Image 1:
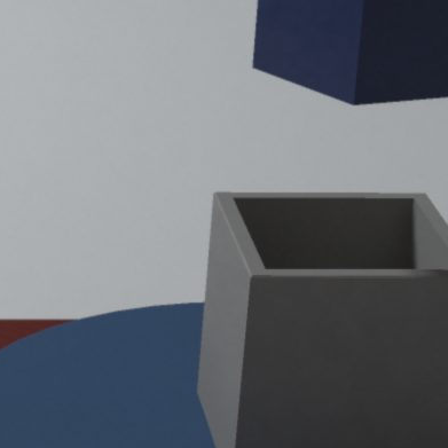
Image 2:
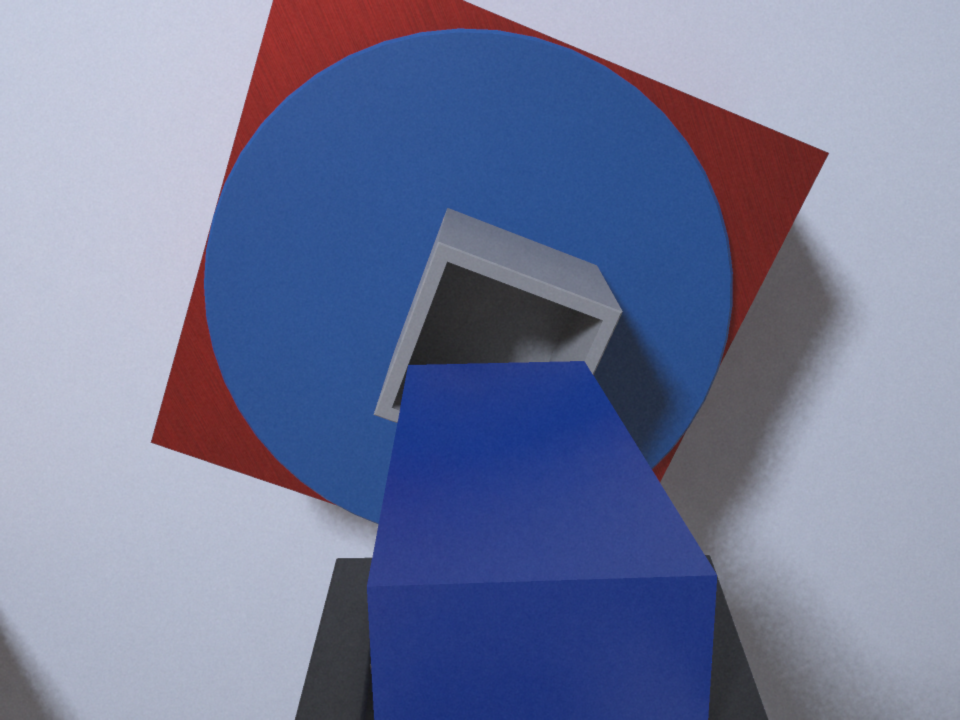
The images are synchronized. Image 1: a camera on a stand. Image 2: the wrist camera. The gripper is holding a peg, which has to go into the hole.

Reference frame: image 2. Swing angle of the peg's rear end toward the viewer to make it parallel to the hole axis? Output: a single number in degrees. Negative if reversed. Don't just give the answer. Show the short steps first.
Leading end at [497, 446]
50 mm back along its center line: [516, 566]
If it were straight, that would be at [501, 592]
The difference has a component of 24.0 px toward the viewer
At about 5.81 px/mm, that's 24.0 / 5.81 = 4.1 mm
Its rear end leans asin(4.1 / 50) = 5° that way, so its leading end points away from the viewer
Answer: -5

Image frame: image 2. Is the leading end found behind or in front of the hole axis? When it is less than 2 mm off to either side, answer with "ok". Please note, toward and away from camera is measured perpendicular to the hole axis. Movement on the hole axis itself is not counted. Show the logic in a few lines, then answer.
Image 2: leading end at [497, 446], hole at [495, 364]
Image 1: leading end at [376, 79], hole at [342, 232]
Let g be the gap along the axis, d the offset away from image 2's camera, and s the offset to the right in image 2
s ≈ 0.0 mm
In image 2 it looks 16.6 mm out along the axis: 0.34 g + 0.94 d = 16.6
In image 1 it looks 30.5 mm out along the axis: 0.93 g - 0.29 d + 0.22 s = 30.5
Solving: g = 34.4 mm, d = 5.2 mm
Answer: Behind

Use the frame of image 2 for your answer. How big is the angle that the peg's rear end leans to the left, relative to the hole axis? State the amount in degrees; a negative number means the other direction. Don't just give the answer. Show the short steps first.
Leading end at [497, 446]
50 mm back along its center line: [516, 566]
If it were straight, that would be at [501, 592]
The difference has a component of 15.6 px to the right
At about 6.8 px/mm, that's 15.6 / 6.8 = 2.3 mm
Its rear end leans asin(2.3 / 50) = 3° that way, so its leading end points to the left
Answer: -3

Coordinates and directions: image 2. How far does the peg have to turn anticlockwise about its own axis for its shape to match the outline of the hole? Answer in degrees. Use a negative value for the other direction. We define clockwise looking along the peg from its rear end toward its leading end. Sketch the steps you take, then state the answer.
Across its leading end, its midline runs from [411, 448] to [583, 443]
Matched to the hole, that would run from [416, 417] to [576, 473]
So it's rolled about 22° anticlockwise
Answer: -22
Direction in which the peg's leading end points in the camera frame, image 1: [-0.02, 0.94, 0.34]
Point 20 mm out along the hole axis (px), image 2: [496, 395]
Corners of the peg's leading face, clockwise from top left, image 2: [408, 365], [584, 360], [581, 522], [414, 527]
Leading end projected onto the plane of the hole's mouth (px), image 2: [495, 385]
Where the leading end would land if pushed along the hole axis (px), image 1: [357, 240]

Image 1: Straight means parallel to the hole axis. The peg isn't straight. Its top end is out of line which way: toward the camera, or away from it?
away

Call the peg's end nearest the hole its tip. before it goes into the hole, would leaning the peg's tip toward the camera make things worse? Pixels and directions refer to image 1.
yes
